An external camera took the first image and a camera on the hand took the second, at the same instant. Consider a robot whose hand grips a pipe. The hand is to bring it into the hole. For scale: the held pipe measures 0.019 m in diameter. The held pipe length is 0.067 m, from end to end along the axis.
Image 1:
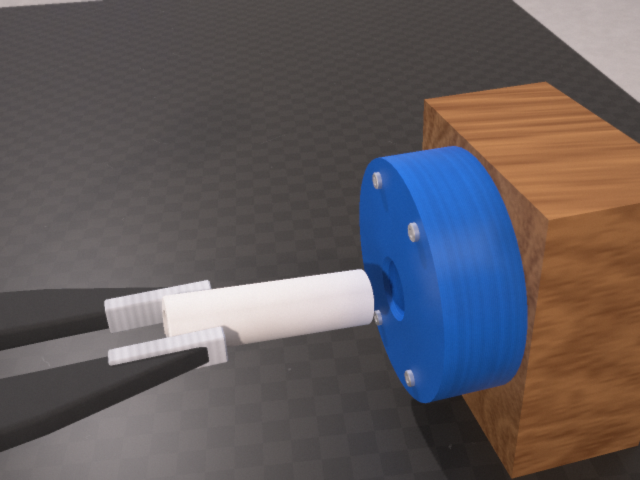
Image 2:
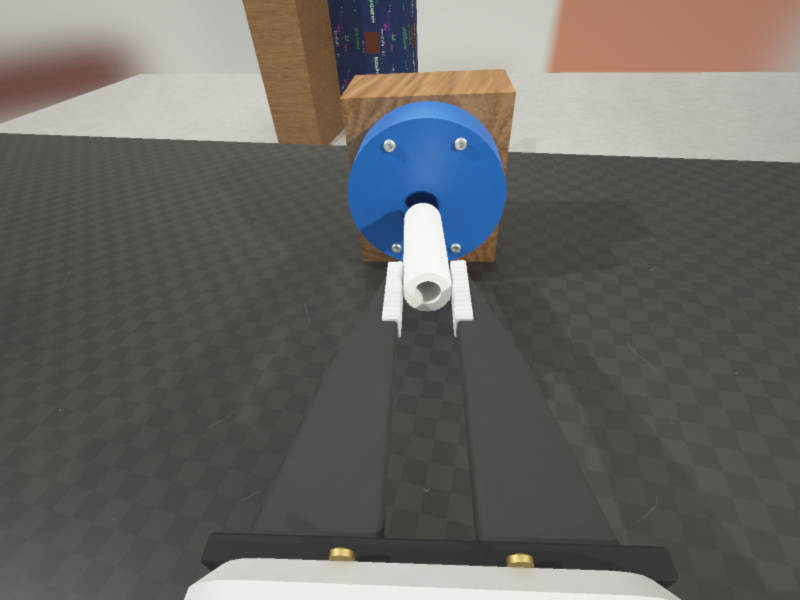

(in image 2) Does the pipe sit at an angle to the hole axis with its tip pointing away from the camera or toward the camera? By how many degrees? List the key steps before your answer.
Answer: If it were straight, the pipe would be seen about 30° from end-on
It's seen about 24° from end-on
Its back end leans 30 - 24 = 6° toward the camera, so its tip points away from the camera
Answer: away, 6°
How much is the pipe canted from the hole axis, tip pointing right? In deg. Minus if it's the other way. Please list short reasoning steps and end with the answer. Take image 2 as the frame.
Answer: Tip at (422, 220)
50 mm back along its center line: (426, 270)
If it were straight, that would be at (418, 281)
The difference has a component of 6.8 px right
At about 2.37 px/mm, that's 6.8 / 2.37 = 2.9 mm
Its back end leans asin(2.9 / 50) = 3° that way, so its tip points left
Answer: -3
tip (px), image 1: (363, 296)
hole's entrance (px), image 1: (393, 288)
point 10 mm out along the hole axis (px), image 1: (365, 294)
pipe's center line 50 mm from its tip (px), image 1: (218, 318)
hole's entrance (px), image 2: (420, 210)
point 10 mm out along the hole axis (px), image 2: (420, 219)
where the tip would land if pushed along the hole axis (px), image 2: (423, 210)
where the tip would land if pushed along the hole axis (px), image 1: (394, 290)
